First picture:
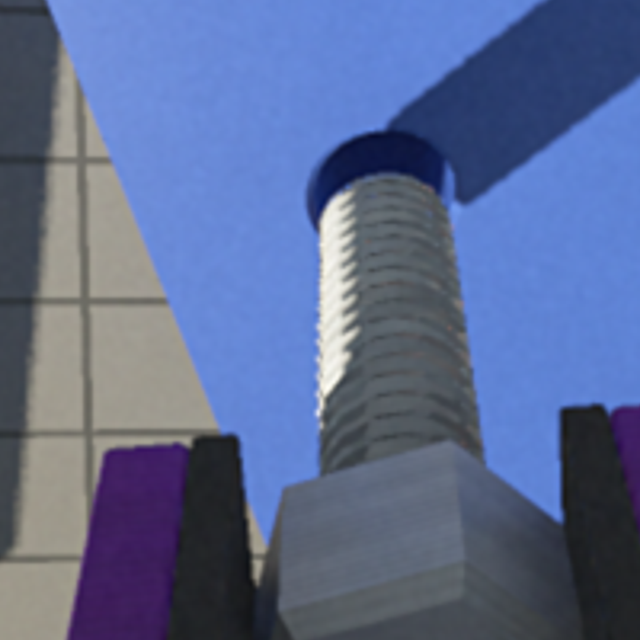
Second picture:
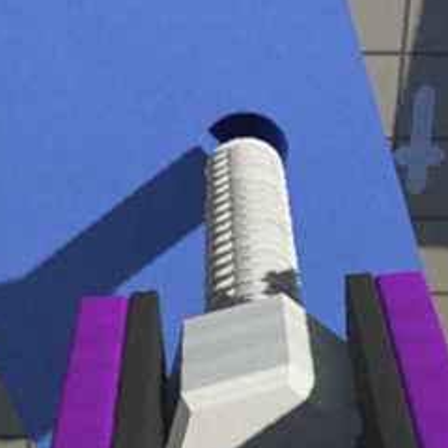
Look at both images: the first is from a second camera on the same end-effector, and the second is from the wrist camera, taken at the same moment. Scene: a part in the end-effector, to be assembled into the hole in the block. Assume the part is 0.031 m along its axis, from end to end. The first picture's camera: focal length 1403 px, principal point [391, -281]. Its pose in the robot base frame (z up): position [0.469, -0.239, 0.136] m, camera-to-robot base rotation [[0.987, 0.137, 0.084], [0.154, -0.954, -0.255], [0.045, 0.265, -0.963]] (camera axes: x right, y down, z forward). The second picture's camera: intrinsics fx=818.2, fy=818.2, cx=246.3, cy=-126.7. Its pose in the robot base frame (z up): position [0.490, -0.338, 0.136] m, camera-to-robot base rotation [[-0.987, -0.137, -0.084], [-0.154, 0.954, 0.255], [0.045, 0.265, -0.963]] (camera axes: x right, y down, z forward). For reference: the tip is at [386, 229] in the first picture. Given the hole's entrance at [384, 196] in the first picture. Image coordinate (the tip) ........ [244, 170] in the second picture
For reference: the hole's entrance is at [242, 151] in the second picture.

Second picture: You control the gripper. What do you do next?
It's lined up and straight, so guide it straight in.
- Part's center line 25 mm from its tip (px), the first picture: [411, 601]
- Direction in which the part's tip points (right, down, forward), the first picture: [-0.05, -0.27, 0.96]
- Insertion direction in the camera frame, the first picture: [-0.05, -0.27, 0.96]
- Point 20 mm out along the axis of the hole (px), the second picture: [252, 298]
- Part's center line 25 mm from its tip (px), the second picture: [258, 387]
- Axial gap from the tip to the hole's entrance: 3.2 mm
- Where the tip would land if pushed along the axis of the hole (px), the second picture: [242, 151]
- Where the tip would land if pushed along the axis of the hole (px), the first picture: [383, 197]
